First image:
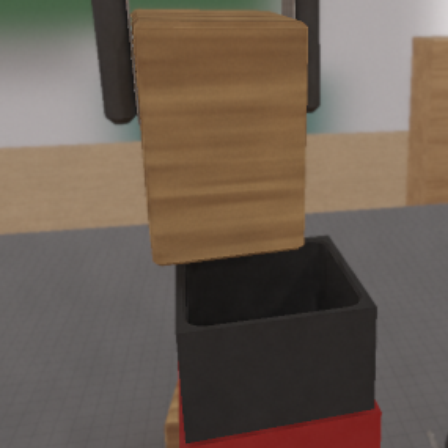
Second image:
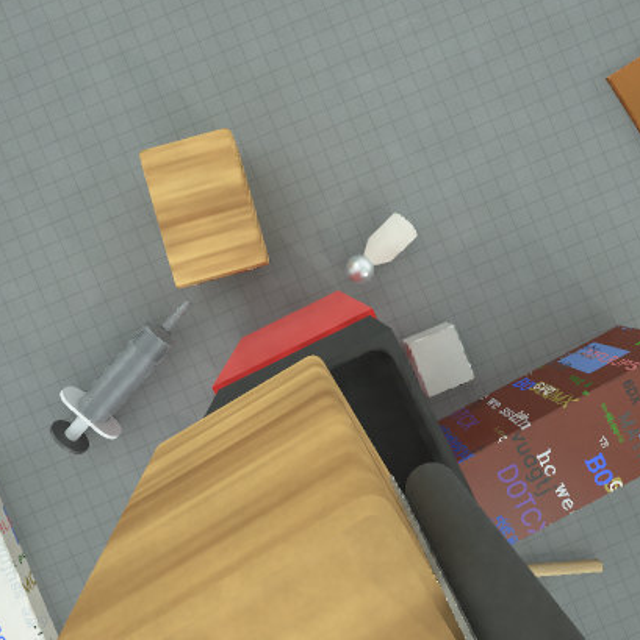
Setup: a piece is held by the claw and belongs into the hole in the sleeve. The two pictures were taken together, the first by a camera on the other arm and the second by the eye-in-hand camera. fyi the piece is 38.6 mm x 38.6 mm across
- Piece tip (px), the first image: (221,228)
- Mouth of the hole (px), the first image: (265,275)
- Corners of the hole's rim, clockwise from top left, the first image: (183,252), (322,238), (364,303), (186,326)
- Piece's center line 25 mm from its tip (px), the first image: (218,143)
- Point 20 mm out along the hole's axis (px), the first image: (263,207)
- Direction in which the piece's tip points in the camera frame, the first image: [-0.04, 0.94, 0.34]
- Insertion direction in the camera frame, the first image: [0.00, 0.96, 0.29]
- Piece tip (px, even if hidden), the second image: (282,477)
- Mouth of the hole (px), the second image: (343,470)
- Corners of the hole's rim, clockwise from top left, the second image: (215,427), (386,343), (470,512), (299,598)
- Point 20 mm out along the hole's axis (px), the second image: (355,513)
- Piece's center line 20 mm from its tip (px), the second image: (286,533)
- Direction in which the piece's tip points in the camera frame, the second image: [-0.06, -0.05, 1.00]
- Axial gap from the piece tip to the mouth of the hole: 11.6 mm
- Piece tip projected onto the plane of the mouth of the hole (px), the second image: (283,455)
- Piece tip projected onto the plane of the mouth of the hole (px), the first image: (223,266)
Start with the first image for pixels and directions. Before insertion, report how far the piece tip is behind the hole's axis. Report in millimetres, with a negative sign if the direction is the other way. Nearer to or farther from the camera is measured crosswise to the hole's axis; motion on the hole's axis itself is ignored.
8.2
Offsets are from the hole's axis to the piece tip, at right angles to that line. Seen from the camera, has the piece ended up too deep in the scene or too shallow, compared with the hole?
Too deep
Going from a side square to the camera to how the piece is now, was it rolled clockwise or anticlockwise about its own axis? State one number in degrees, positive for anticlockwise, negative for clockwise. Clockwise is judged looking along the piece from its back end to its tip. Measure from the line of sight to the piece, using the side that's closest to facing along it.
8
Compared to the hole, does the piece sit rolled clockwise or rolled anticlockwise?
Anticlockwise
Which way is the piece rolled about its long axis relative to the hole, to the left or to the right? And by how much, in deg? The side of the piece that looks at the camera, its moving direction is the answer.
4 degrees right
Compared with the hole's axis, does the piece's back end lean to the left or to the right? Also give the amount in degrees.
1 degree right
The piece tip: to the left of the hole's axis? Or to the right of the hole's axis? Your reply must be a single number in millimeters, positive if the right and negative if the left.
-11.6
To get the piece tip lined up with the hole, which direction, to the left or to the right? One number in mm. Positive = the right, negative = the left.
11.6
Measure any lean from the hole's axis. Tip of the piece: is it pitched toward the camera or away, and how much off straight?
Away, 3°
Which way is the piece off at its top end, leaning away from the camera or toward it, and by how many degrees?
Toward the camera, 3°
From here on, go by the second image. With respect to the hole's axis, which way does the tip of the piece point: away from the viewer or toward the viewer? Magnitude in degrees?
3 degrees toward
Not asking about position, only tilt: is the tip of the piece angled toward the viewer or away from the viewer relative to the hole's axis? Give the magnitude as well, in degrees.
3 degrees toward
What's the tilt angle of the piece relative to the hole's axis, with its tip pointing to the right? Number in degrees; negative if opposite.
-2
